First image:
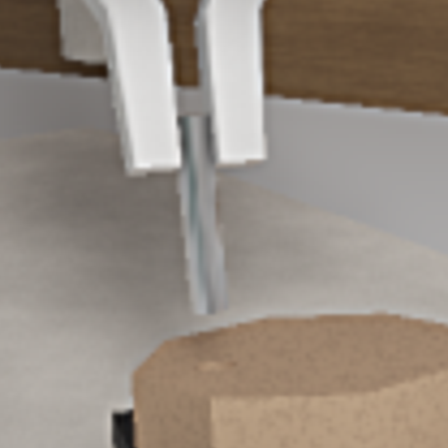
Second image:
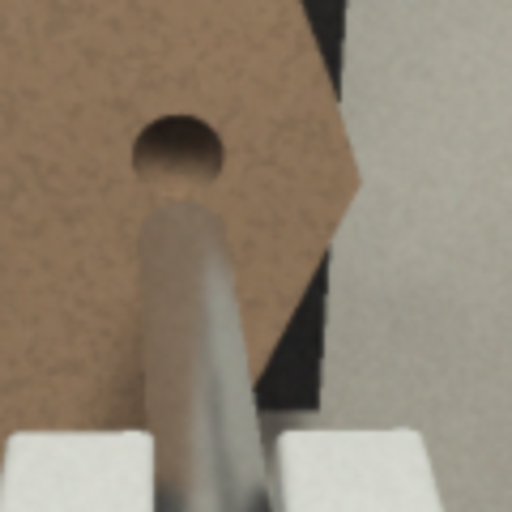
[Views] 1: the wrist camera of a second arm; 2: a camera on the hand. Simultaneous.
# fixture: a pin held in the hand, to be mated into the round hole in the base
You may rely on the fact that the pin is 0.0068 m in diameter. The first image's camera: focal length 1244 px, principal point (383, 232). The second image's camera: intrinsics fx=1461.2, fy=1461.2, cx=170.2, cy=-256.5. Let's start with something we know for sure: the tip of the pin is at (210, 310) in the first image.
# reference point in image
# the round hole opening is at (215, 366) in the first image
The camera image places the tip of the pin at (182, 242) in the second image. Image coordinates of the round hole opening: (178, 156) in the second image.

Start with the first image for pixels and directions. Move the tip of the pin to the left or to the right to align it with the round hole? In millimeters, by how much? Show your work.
Leading end at (210, 310), round hole at (215, 366)
Gap along the axis ≈ 10.2 mm
Pushed straight in, it lands at (214, 364)
Its miss has a component of 1.3 px to the left
Scale that way ≈ 5.48 px/mm
Offset = 1.3 / 5.48 = 0.2 mm
So: 0.2 mm right

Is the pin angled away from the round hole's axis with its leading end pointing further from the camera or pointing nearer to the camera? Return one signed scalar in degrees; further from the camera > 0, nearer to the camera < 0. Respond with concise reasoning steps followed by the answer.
If it were straight, the pin would be seen about 78° from end-on
It's seen about 78° from end-on
Its back end leans 78 - 78 = 0°
So: 0

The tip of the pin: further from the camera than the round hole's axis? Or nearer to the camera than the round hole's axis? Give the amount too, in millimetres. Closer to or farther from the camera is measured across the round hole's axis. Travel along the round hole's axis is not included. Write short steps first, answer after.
The first image: leading end at (210, 310), round hole at (215, 366)
The second image: leading end at (182, 242), round hole at (178, 156)
Let g be the gap along the axis, d the offset away from the first image's camera, and s the offset to the right in the first image
s ≈ -0.2 mm
In the first image it looks 10.3 mm out along the axis: 0.97 g + 0.24 d = 10.3
In the second image it looks 6.2 mm out along the axis: 0.49 g + 0.84 d - 0.25 s = 6.2
Solving: g = 10.3 mm, d = 1.3 mm
So: 1.3 mm further
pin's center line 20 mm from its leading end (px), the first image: (199, 202)
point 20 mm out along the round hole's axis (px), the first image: (207, 258)
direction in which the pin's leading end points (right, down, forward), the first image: [0.07, 0.99, 0.16]
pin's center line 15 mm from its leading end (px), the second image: (196, 371)
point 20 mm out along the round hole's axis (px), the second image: (188, 304)
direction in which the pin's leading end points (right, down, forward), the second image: [-0.05, -0.23, 0.97]
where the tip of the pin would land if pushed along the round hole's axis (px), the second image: (177, 171)
